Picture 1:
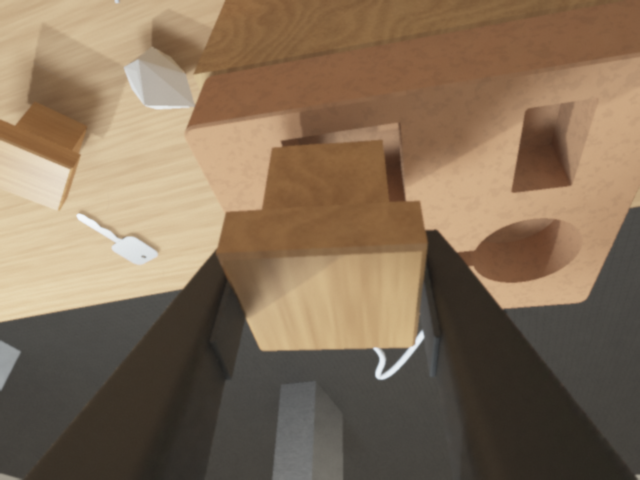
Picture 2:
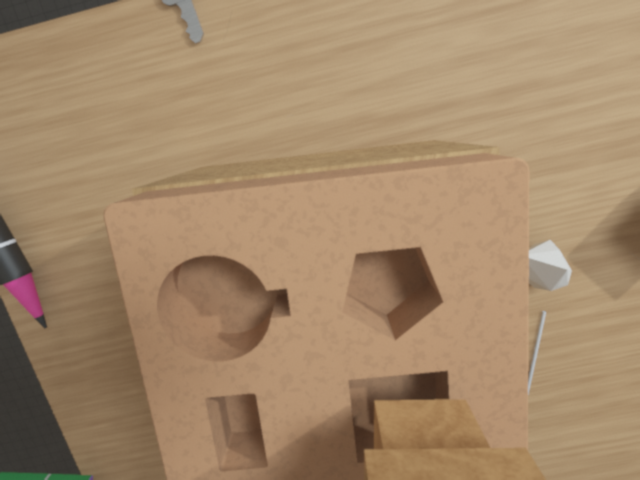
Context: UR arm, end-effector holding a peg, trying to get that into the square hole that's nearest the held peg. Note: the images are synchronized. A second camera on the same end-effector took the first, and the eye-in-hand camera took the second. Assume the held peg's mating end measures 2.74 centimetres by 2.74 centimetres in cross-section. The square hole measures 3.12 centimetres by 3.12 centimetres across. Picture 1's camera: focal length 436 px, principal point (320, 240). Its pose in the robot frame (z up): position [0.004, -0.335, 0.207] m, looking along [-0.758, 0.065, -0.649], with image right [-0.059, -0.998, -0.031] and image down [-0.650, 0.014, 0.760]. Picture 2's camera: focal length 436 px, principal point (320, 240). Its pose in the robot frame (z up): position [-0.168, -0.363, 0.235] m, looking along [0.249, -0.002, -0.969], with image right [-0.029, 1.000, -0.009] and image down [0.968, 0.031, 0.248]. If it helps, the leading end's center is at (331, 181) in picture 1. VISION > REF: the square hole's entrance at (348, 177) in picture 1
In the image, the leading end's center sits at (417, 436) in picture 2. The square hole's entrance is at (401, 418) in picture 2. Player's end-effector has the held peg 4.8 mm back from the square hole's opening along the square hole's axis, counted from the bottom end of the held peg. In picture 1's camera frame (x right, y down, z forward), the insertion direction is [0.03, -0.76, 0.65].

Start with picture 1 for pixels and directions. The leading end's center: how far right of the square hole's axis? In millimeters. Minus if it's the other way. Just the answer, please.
-4.5

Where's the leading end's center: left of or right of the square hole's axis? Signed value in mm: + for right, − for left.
-4.5

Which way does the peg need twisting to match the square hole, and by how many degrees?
Counterclockwise, 5°

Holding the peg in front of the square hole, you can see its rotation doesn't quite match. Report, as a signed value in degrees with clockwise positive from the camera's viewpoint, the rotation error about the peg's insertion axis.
+5 degrees
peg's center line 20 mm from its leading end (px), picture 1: (330, 237)
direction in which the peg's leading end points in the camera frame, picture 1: [0.03, -0.76, 0.65]
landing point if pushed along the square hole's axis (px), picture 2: (414, 425)
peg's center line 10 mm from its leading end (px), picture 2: (424, 459)
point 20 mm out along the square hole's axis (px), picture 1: (348, 229)
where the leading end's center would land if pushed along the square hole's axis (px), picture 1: (331, 170)

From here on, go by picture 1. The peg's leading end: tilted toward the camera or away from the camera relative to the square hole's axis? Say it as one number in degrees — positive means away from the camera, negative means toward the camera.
0

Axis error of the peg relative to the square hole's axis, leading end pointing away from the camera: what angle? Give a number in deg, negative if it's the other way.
0
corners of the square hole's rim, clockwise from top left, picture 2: (348, 380), (448, 370), (451, 454), (357, 463)

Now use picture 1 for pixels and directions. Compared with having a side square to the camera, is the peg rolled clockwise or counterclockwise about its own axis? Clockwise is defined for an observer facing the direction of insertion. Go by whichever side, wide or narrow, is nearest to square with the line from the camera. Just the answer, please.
counterclockwise
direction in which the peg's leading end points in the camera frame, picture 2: [0.01, -0.25, 0.97]

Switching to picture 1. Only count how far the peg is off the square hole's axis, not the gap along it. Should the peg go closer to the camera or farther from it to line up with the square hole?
Farther

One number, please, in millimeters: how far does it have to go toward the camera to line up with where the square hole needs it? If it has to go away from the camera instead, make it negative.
-2.6 mm
